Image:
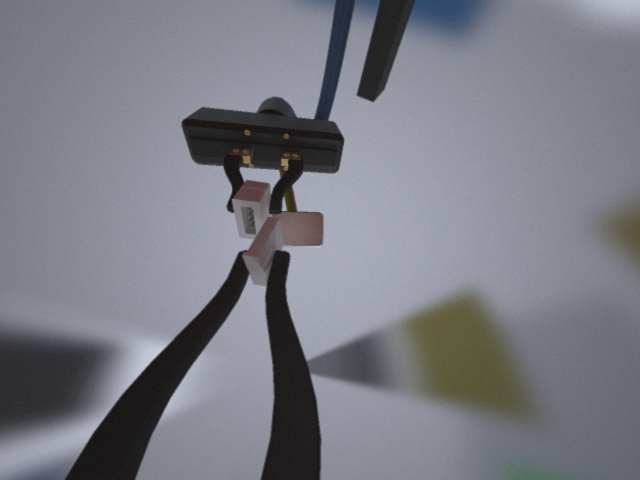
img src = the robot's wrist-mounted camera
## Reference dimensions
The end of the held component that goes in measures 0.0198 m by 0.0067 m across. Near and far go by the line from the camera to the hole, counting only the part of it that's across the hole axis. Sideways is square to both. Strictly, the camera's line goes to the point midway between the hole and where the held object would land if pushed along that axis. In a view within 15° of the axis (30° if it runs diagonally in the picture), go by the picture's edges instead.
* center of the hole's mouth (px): (248, 221)
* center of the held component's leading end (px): (276, 231)
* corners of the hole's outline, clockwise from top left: (240, 206), (252, 207), (256, 234), (245, 233)
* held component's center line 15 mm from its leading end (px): (266, 250)
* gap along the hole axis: 7.1 mm
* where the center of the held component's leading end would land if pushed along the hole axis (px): (279, 223)
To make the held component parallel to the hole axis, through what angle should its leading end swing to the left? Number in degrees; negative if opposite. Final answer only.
5
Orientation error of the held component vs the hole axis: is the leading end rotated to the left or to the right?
right
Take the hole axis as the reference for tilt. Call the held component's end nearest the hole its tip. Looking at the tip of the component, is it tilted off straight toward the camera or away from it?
Toward
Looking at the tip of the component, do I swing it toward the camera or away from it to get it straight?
Away
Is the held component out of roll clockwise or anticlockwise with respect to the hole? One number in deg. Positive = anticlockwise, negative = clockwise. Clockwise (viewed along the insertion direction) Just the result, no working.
7
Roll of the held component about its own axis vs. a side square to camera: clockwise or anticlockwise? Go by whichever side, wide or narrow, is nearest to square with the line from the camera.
anticlockwise
